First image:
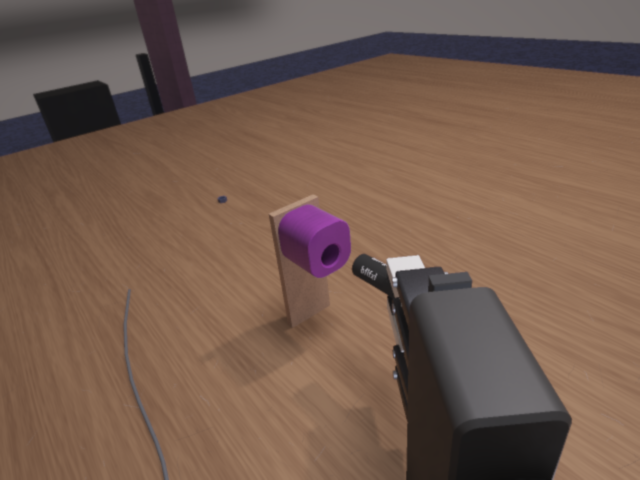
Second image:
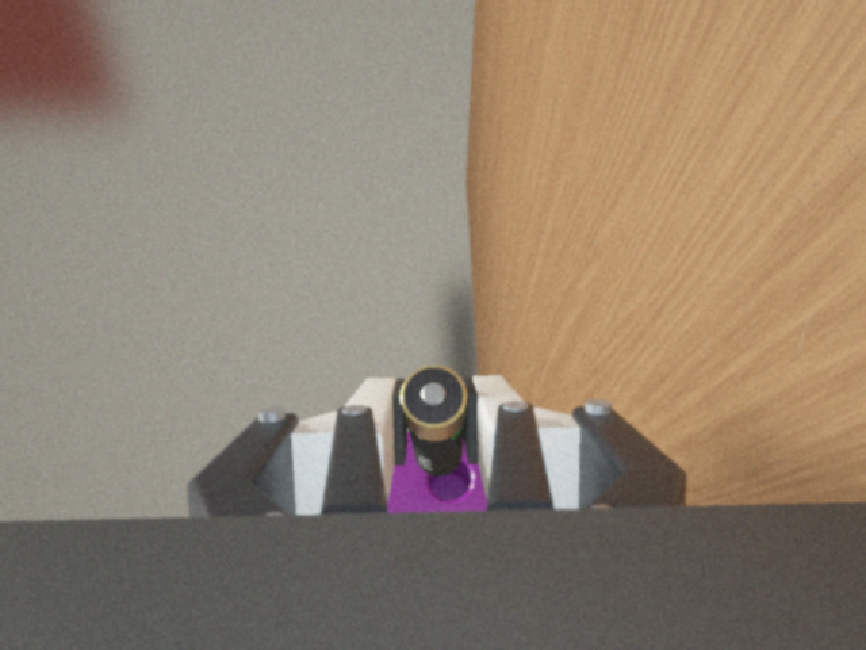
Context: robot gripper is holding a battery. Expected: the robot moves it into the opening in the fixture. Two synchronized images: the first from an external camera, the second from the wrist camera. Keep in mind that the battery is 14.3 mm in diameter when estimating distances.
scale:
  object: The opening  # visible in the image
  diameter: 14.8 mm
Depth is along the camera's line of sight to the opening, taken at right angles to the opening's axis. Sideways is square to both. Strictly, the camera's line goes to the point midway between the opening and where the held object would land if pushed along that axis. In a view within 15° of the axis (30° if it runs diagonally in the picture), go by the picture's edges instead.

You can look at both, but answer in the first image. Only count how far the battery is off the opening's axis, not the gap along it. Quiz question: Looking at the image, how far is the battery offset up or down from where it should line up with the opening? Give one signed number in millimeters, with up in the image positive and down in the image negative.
+4.1 mm
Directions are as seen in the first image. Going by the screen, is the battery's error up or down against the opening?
The error is up on the screen.
